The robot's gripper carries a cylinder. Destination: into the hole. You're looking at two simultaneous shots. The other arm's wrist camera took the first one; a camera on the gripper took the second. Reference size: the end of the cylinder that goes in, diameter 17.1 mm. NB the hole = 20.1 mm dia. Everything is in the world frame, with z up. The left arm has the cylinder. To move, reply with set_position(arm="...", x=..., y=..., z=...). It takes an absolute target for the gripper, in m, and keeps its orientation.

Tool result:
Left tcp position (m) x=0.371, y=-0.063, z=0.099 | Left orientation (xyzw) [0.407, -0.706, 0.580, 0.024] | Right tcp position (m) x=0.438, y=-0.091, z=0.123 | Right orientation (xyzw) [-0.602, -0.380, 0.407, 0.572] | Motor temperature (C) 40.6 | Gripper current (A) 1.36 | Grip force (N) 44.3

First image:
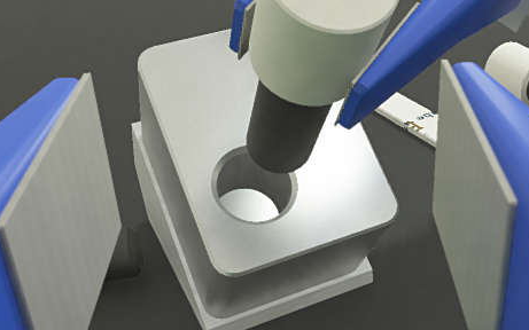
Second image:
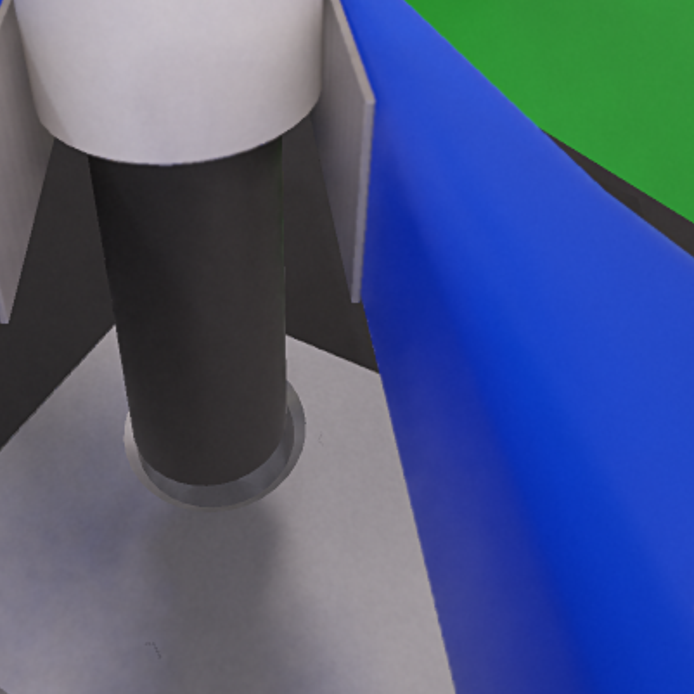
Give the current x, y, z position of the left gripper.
x=0.371, y=-0.063, z=0.099
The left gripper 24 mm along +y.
set_position(arm="left", x=0.371, y=-0.039, z=0.099)
